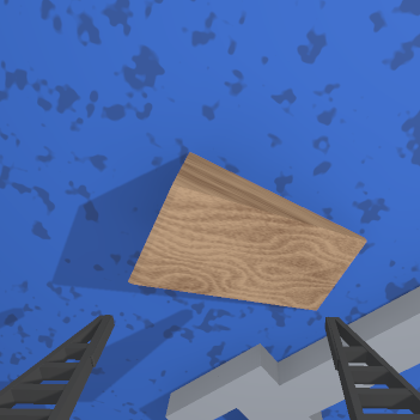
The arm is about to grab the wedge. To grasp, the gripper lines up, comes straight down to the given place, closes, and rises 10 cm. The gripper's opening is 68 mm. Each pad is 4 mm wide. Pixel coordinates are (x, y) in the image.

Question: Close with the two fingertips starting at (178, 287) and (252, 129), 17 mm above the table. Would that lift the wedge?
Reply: Yes.
